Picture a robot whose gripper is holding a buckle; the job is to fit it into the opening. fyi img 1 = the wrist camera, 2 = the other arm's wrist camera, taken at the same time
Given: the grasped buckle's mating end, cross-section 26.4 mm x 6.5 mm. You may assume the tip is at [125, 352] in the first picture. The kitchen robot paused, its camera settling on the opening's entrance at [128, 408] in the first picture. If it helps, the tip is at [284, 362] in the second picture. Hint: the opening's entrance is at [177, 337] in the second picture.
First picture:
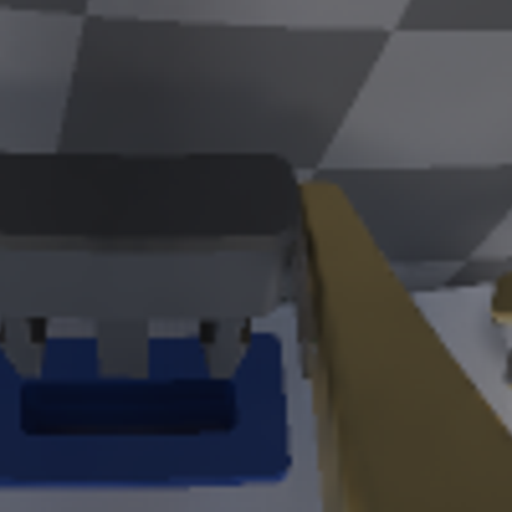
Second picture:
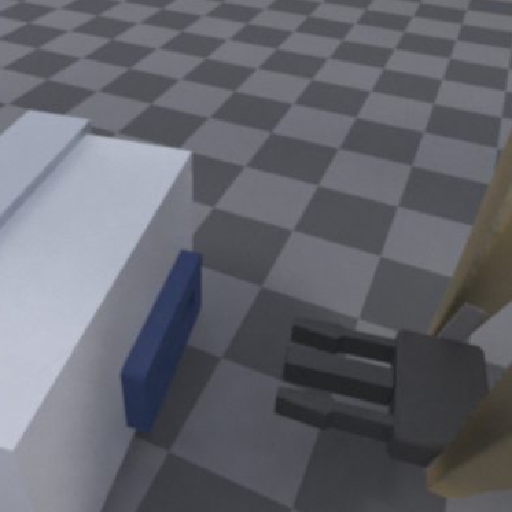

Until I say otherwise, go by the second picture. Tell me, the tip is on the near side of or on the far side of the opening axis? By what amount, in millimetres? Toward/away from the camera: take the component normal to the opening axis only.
0 mm
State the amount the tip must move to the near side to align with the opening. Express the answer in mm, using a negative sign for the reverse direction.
0
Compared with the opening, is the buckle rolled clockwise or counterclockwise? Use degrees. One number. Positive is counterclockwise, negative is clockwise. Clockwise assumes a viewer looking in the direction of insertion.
-1
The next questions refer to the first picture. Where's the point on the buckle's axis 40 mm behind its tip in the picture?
[116, 212]
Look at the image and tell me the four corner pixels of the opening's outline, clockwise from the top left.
[20, 380], [234, 377], [238, 432], [19, 435]
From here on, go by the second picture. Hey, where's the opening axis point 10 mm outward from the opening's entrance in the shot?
[217, 346]
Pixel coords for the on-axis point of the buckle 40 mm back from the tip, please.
[469, 406]
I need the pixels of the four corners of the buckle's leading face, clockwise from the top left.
[294, 315], [291, 334], [273, 414], [276, 395]
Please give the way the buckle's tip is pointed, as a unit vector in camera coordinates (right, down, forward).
[-0.96, -0.18, 0.22]
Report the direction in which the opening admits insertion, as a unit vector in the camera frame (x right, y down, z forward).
[-0.96, -0.18, 0.22]
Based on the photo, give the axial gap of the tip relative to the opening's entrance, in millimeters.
26 mm
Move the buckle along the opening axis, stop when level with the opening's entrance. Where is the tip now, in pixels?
[177, 336]
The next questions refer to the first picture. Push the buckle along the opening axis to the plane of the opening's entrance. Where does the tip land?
[129, 410]
